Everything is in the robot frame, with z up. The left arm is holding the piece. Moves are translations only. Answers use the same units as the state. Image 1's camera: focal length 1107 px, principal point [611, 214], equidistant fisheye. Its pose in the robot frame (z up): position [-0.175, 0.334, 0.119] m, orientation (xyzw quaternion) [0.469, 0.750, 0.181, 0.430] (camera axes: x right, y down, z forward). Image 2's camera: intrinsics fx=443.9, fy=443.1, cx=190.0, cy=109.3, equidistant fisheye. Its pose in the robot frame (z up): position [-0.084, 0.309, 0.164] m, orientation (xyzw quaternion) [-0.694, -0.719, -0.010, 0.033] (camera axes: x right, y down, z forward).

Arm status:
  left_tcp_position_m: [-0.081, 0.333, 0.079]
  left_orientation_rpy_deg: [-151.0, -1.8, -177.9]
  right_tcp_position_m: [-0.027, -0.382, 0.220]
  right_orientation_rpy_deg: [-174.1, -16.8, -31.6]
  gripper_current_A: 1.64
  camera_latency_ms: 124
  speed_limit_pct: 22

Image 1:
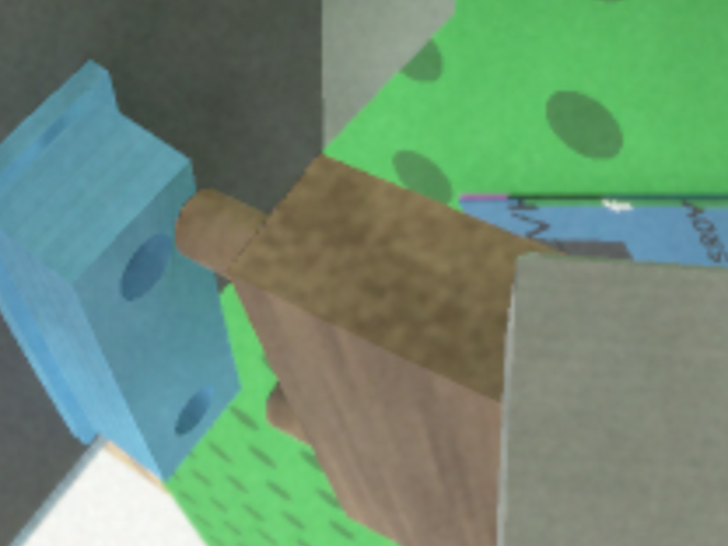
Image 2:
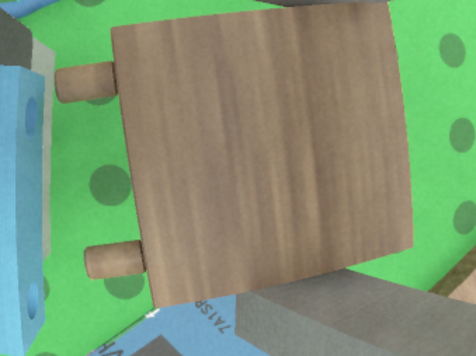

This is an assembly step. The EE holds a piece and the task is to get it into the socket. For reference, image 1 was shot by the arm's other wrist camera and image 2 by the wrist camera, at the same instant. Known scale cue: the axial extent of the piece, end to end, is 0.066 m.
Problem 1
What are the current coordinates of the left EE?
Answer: [-0.081, 0.333, 0.079]

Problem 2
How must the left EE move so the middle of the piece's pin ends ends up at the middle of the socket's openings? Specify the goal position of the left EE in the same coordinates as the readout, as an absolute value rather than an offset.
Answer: [-0.075, 0.327, 0.084]

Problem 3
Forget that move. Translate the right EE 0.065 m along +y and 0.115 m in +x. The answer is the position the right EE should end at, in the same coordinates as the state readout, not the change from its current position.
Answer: [0.088, -0.317, 0.220]
